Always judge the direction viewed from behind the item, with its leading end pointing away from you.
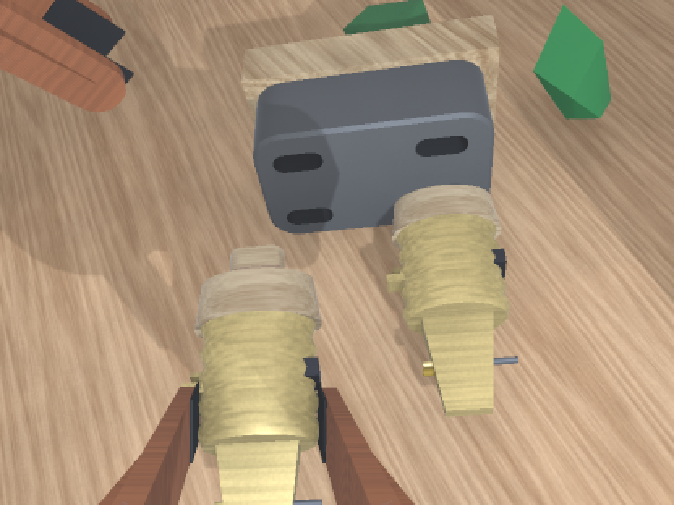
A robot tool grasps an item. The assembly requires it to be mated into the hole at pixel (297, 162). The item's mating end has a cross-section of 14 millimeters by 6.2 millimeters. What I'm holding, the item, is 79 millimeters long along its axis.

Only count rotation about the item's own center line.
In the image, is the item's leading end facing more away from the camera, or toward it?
Away
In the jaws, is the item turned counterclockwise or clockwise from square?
Counterclockwise
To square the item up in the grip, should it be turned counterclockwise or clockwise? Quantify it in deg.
8° clockwise
